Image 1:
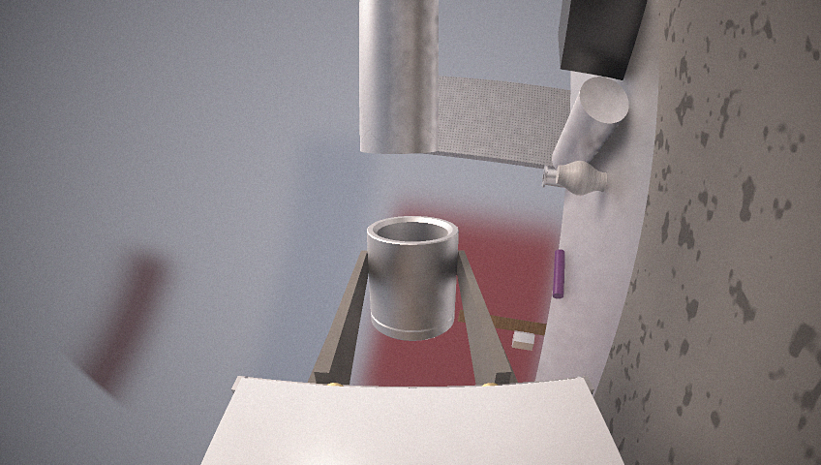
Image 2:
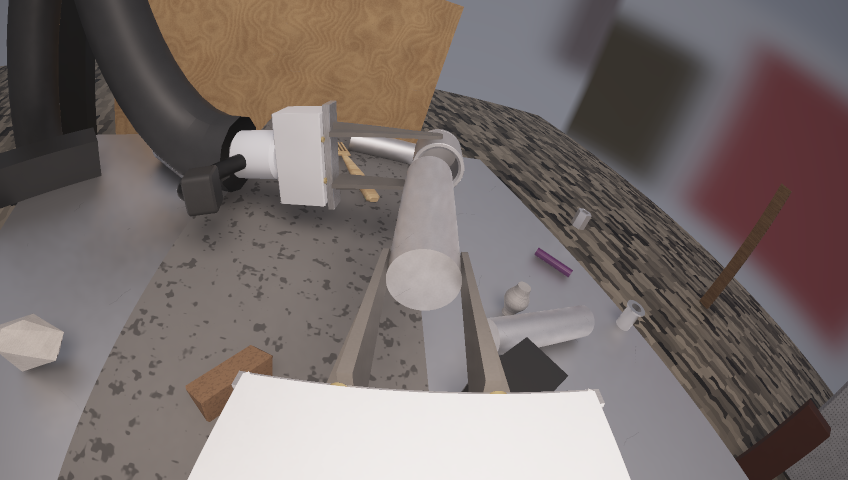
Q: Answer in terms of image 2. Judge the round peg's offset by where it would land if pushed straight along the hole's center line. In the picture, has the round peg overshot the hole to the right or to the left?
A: It has overshot to the left.

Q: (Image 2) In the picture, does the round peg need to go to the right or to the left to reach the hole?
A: It needs to go to the right.

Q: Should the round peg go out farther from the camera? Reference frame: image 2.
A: Yes

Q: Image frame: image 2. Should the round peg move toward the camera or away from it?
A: away
